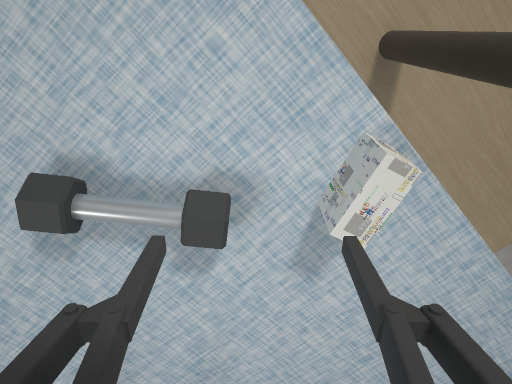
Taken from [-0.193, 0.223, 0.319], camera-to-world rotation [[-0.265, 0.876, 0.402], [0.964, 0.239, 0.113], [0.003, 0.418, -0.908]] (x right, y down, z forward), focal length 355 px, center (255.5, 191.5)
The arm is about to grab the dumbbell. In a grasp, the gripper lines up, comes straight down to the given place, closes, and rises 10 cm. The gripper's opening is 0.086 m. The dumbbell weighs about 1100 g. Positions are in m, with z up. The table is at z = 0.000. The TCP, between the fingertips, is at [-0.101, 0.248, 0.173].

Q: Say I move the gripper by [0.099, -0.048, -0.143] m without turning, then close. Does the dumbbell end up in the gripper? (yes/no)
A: no
